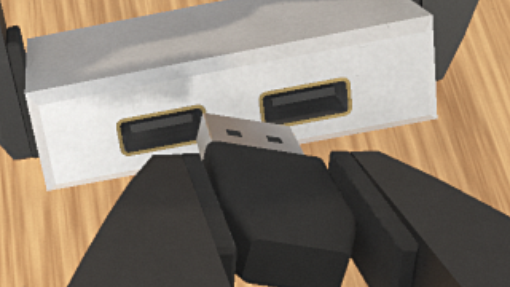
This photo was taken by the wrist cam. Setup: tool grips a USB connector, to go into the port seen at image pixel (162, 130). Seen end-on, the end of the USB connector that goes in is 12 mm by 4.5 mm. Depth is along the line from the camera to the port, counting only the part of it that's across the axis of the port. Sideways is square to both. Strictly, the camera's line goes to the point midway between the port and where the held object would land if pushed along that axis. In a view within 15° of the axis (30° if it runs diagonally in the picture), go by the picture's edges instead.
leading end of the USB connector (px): (242, 133)
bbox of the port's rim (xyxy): [119, 107, 206, 153]
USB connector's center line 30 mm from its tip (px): (289, 253)
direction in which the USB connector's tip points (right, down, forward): [0.04, -0.37, 0.93]
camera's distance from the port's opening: 14.0 cm
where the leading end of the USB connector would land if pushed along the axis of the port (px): (220, 90)
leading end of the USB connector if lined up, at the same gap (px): (178, 177)
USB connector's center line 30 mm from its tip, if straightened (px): (304, 251)

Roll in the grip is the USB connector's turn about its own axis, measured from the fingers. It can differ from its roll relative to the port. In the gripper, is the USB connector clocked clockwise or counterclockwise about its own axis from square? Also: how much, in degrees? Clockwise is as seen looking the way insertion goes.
clockwise, 10°

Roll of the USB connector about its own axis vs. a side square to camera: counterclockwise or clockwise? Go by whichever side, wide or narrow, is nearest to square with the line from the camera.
clockwise

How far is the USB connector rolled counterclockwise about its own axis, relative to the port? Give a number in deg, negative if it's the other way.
-20

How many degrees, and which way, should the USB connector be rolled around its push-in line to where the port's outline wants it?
20° counterclockwise.

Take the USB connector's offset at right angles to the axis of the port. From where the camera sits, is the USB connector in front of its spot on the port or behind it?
in front

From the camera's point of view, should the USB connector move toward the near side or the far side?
Toward the far side.

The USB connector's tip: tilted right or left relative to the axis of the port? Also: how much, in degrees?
right, 3°

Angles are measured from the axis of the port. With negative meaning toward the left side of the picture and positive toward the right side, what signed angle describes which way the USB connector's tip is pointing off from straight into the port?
+3°
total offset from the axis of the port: 11 mm
